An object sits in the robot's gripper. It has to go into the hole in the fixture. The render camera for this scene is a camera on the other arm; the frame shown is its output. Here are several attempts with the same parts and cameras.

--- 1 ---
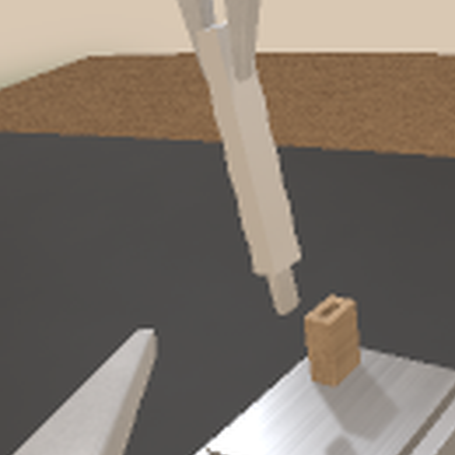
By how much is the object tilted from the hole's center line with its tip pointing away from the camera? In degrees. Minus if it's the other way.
-5
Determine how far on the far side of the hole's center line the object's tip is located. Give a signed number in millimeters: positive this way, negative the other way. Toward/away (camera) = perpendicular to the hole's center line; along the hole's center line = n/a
-3
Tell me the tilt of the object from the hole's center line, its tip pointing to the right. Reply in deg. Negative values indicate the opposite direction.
+6
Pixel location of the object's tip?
(289, 309)
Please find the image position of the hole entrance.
(329, 309)
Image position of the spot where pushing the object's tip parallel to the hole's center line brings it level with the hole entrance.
(290, 318)
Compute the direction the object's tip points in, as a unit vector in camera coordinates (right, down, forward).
[0.21, 0.93, 0.32]
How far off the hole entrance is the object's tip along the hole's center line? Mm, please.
3 mm

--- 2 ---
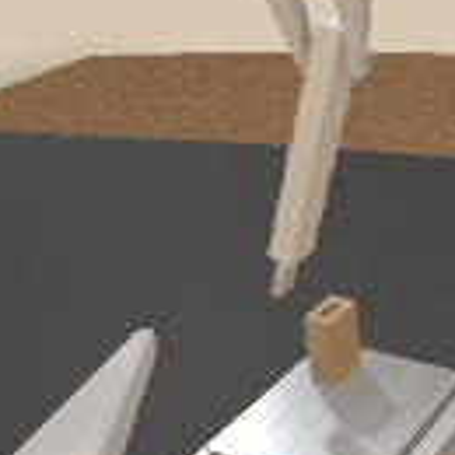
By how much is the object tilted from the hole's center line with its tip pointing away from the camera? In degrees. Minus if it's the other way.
+9
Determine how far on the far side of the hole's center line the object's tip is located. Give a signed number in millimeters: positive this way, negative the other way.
+4
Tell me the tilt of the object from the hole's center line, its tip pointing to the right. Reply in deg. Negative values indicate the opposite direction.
-16
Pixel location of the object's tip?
(282, 291)
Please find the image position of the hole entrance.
(329, 309)
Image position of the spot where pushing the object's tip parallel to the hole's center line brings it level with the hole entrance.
(284, 308)
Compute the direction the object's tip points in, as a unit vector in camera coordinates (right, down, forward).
[-0.20, 0.84, 0.51]
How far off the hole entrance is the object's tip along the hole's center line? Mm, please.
6 mm

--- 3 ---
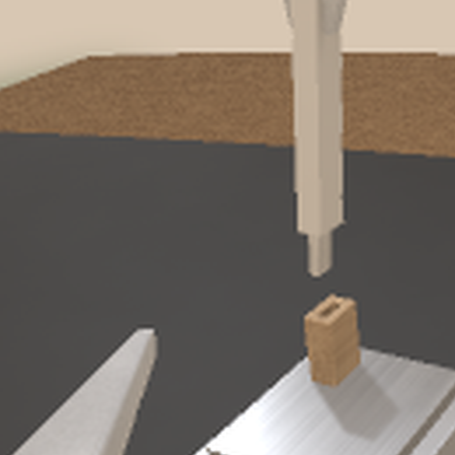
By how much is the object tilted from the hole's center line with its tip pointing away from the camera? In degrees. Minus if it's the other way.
-1
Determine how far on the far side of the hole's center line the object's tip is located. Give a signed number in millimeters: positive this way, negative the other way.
-2
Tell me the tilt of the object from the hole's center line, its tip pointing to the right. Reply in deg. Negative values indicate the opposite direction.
-5
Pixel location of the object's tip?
(321, 271)
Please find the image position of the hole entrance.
(329, 309)
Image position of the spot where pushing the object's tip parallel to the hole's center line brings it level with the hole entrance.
(325, 312)
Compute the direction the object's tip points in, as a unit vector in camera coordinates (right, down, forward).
[0.02, 0.92, 0.38]
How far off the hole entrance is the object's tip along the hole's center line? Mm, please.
14 mm

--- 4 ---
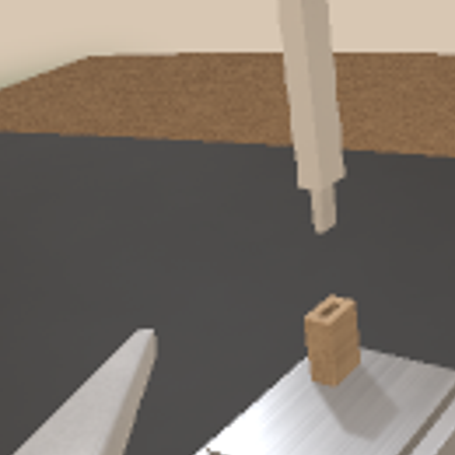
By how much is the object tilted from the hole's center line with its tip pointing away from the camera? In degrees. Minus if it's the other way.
-1
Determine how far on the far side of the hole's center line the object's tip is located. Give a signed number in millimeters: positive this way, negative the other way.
+1
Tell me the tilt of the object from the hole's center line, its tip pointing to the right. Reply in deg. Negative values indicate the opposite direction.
0
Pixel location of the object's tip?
(326, 227)
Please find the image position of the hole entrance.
(329, 309)
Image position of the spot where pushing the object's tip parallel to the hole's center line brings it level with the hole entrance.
(335, 306)
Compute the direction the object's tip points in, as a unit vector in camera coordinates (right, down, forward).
[0.10, 0.92, 0.39]
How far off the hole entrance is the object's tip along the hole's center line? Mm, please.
27 mm

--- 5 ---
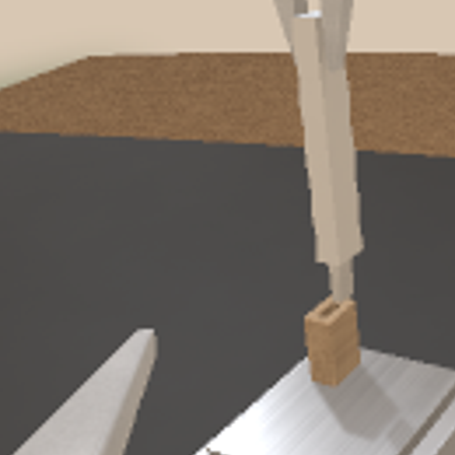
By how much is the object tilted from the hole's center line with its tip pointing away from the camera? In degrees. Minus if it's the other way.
0
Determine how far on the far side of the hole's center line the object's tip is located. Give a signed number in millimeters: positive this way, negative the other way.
+1
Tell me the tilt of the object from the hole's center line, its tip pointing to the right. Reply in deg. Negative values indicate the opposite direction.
0
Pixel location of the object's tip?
(344, 297)
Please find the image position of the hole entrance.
(329, 309)
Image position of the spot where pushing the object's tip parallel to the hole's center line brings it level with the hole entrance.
(345, 306)
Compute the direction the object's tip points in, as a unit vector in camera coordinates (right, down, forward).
[0.10, 0.91, 0.39]
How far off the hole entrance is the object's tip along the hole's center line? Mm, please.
3 mm

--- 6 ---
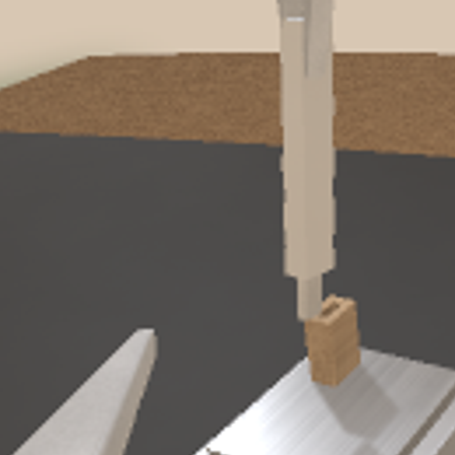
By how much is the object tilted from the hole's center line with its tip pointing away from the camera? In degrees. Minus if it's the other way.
-5
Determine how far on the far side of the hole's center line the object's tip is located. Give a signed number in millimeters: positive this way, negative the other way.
-8
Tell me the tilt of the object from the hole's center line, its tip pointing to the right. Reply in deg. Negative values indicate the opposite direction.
-5
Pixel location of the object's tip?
(310, 316)
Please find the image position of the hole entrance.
(329, 309)
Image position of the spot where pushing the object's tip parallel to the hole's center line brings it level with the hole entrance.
(311, 324)
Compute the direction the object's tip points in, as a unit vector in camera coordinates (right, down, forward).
[0.01, 0.95, 0.31]
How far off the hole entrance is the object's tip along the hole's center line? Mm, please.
3 mm

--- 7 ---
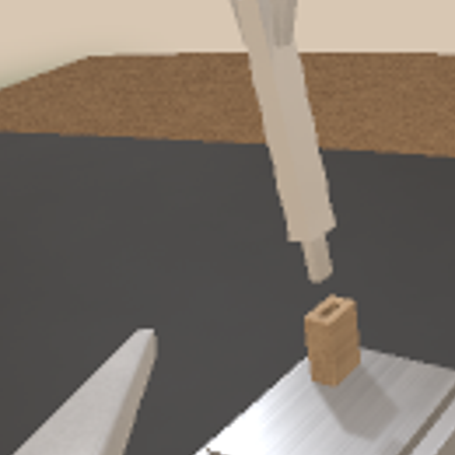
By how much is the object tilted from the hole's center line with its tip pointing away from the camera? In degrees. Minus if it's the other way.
-5
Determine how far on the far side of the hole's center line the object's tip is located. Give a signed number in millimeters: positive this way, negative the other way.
+1
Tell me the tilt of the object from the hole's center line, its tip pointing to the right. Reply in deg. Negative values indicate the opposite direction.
+6
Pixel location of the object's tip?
(322, 277)
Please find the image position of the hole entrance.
(329, 309)
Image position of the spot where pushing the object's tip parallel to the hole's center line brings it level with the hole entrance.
(326, 307)
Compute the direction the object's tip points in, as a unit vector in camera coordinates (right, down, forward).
[0.20, 0.93, 0.32]
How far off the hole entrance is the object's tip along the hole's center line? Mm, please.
10 mm

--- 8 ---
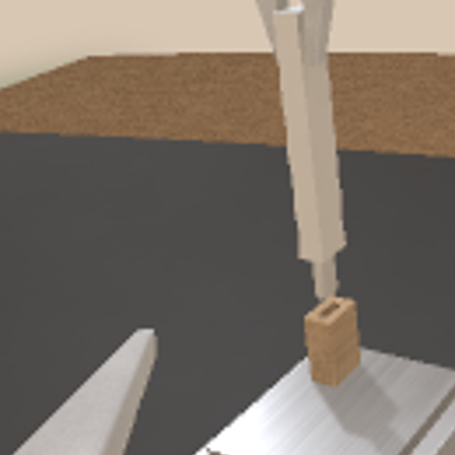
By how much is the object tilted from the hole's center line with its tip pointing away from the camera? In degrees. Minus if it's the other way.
0
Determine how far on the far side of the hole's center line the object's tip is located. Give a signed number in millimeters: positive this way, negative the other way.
0
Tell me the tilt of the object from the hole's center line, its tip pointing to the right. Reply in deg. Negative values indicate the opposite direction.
0
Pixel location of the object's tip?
(328, 294)
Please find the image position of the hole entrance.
(329, 309)
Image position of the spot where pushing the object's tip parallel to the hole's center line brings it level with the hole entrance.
(329, 309)
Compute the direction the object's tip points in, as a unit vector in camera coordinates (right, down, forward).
[0.10, 0.91, 0.39]
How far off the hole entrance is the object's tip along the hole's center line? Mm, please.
5 mm
